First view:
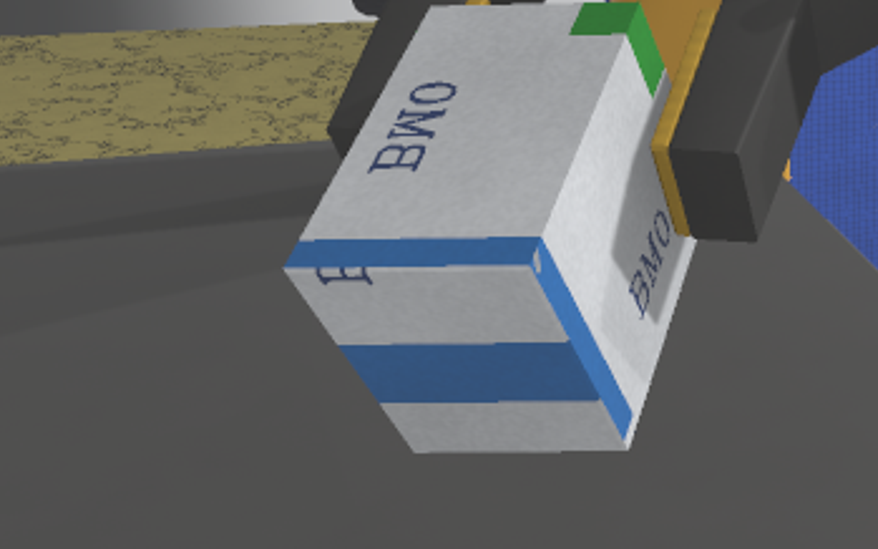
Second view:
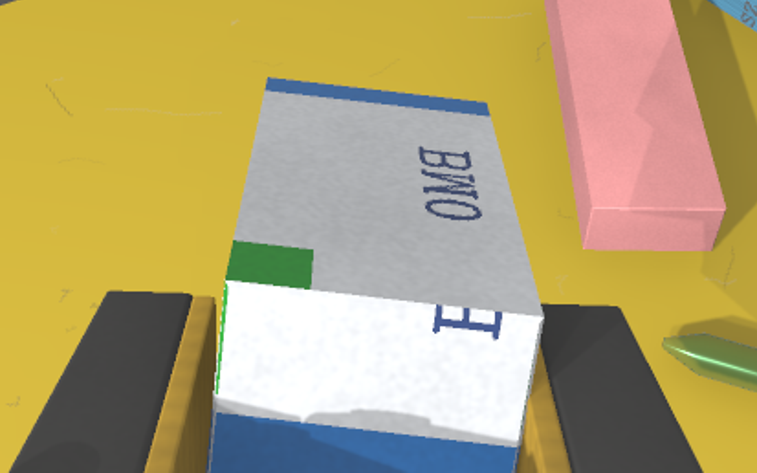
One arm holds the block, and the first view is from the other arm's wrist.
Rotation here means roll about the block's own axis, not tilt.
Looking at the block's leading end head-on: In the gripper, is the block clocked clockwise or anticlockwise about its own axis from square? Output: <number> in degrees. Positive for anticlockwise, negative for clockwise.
6
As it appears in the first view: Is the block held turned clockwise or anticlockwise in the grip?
anticlockwise
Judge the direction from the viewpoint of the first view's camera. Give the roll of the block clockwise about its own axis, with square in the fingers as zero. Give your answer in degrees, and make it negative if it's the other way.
-6
